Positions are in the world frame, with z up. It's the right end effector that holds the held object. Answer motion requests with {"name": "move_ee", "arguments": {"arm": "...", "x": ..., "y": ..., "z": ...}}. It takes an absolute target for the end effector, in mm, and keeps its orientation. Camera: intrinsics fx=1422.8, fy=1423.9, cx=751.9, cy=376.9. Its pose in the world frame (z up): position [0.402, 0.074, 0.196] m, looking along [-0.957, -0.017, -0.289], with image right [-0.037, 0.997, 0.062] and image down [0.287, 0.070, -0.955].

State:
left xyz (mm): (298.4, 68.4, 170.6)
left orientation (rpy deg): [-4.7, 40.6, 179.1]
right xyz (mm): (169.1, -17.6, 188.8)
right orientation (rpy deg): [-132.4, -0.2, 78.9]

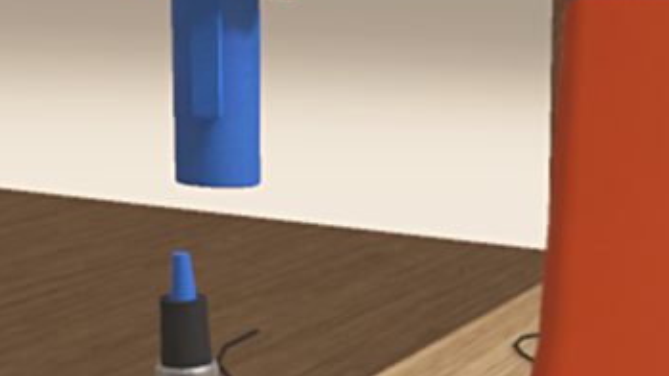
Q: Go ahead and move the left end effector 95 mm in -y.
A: {"name": "move_ee", "arguments": {"arm": "left", "x": 298.4, "y": -26.6, "z": 170.6}}
